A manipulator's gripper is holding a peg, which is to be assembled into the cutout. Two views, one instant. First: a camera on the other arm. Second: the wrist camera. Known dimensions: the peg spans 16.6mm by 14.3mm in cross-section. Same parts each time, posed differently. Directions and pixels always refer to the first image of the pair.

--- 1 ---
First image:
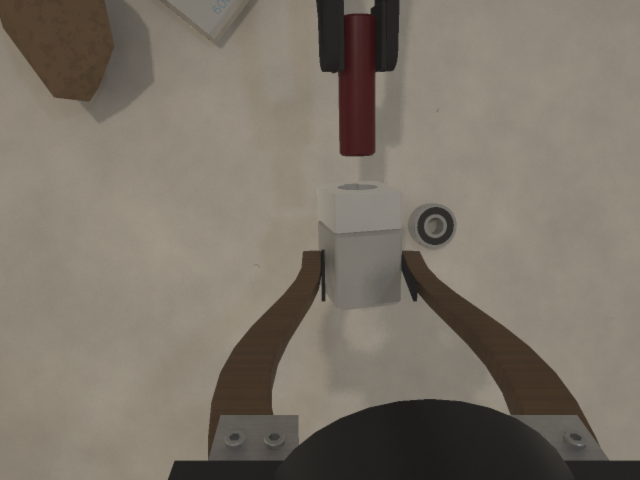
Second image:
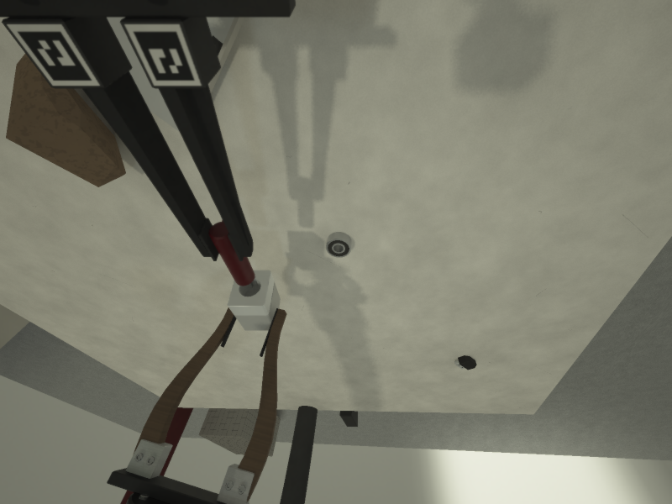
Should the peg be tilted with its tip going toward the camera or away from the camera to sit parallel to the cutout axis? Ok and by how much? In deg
0°
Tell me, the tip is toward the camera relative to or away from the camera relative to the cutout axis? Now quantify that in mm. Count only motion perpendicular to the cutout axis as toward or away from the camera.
0 mm
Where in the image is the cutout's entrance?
[357, 187]
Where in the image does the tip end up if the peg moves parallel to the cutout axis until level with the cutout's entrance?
[357, 187]
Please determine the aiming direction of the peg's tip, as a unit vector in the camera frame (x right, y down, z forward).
[0.03, 0.97, 0.25]

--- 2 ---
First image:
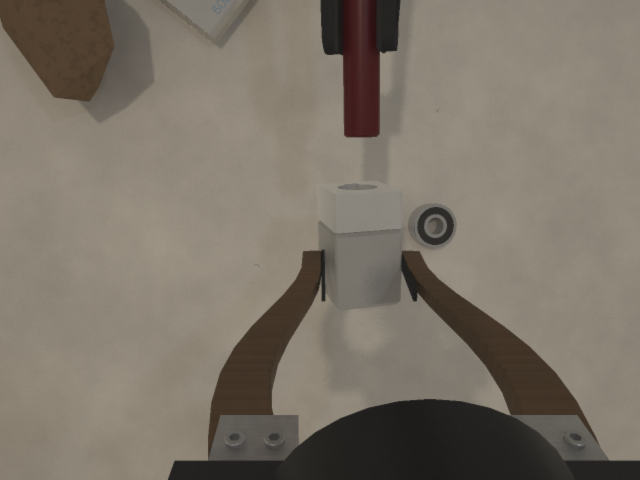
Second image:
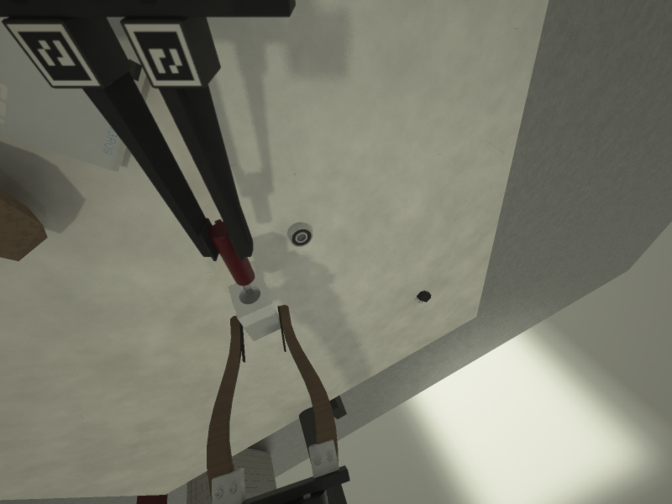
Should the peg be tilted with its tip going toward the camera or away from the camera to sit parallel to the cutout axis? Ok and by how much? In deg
0°
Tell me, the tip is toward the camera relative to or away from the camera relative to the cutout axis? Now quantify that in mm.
away, 2 mm
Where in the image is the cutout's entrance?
[357, 187]
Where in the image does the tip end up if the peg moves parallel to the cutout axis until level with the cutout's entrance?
[361, 186]
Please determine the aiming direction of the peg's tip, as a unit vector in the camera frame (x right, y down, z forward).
[0.03, 0.97, 0.25]
